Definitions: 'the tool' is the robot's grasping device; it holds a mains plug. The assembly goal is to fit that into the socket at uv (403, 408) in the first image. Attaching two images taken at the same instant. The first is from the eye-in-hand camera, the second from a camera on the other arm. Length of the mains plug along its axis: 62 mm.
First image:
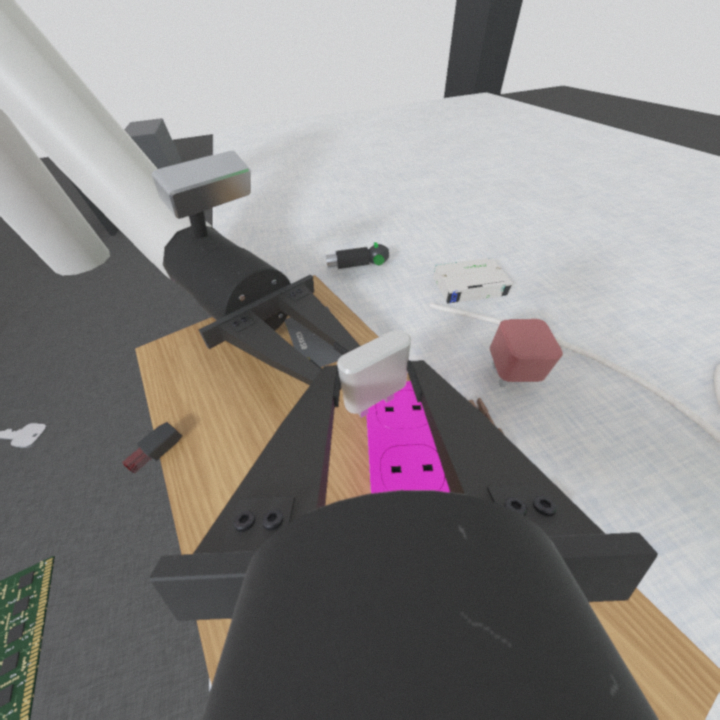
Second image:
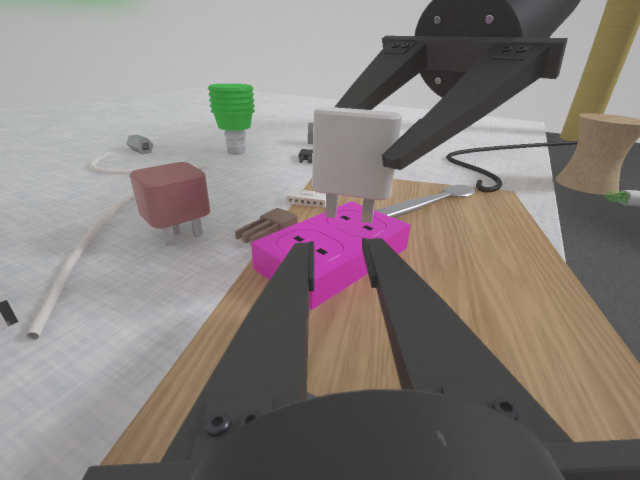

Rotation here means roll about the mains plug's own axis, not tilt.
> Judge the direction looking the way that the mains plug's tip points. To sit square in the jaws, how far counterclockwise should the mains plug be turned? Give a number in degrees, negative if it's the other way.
-30

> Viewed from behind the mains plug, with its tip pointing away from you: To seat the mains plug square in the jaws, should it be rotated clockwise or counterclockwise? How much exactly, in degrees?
clockwise, 30 deg

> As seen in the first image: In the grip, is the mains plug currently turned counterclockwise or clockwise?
counterclockwise

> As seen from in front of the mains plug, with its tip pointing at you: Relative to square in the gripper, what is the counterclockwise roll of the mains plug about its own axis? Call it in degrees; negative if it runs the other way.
-30
